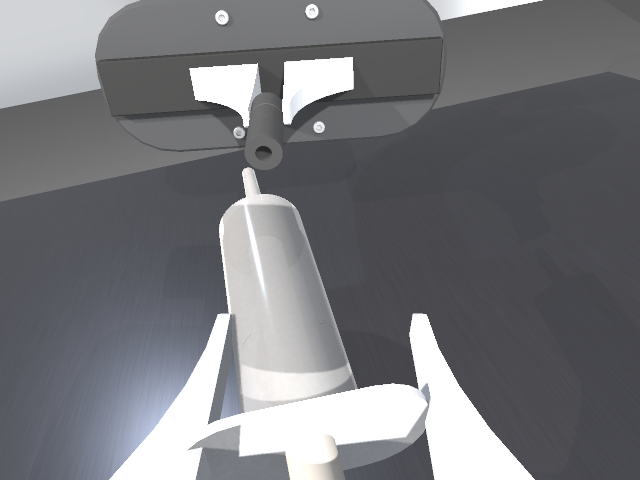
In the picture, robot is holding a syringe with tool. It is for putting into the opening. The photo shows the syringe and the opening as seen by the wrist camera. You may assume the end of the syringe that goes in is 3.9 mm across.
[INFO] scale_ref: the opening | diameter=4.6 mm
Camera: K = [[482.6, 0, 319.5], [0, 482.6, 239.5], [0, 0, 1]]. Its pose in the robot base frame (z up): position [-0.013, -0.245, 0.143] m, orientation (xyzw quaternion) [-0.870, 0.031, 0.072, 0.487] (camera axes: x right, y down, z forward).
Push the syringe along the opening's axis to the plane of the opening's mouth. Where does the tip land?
[251, 152]
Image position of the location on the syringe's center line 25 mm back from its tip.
[262, 234]
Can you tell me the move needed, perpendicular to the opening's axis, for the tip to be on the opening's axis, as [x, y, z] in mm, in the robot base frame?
[3.2, 0.3, -1.0]
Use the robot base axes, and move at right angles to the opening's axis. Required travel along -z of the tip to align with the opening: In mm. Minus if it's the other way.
1.0
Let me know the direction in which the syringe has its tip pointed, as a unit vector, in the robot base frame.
[-0.22, 0.96, 0.19]
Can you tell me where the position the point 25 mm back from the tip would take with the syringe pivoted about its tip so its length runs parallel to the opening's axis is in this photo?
[240, 233]
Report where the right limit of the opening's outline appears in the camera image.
[272, 154]
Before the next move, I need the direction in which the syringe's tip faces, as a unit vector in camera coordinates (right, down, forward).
[-0.23, -0.63, 0.74]
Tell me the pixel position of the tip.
[248, 172]
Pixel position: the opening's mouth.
[263, 153]
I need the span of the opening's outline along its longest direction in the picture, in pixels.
17
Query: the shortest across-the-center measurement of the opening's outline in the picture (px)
15
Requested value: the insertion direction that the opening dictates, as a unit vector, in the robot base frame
[-0.04, 0.99, 0.14]
